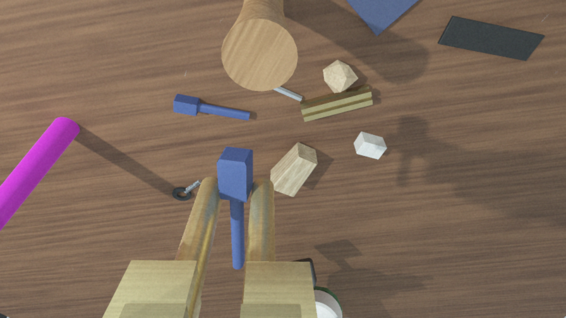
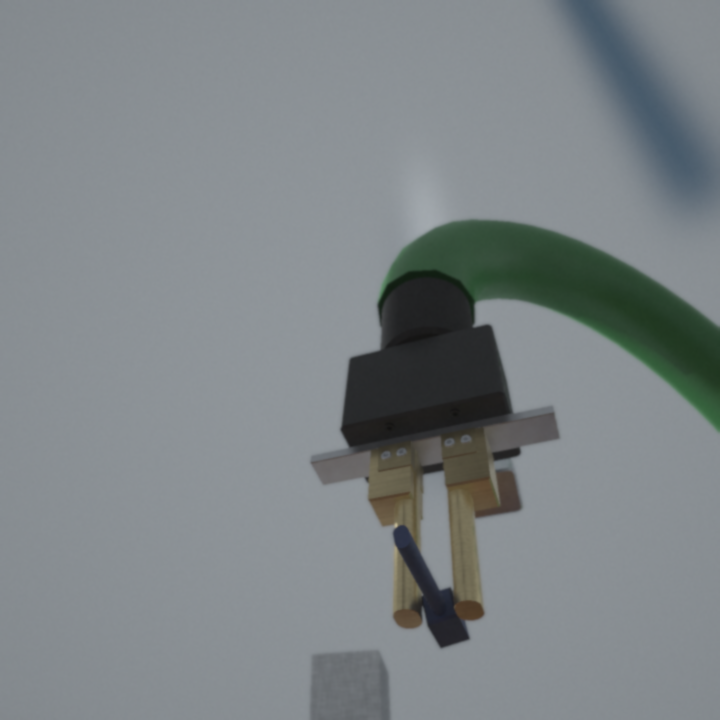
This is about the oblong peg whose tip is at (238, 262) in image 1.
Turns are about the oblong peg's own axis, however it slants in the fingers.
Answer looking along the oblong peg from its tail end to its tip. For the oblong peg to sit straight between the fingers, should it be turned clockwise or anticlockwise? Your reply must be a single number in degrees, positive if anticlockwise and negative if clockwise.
10
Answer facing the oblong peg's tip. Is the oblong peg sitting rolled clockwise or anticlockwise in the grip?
anticlockwise
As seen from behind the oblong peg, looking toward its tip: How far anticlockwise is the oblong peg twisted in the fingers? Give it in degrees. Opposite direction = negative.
-10
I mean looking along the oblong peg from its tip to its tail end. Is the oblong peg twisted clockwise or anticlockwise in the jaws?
anticlockwise
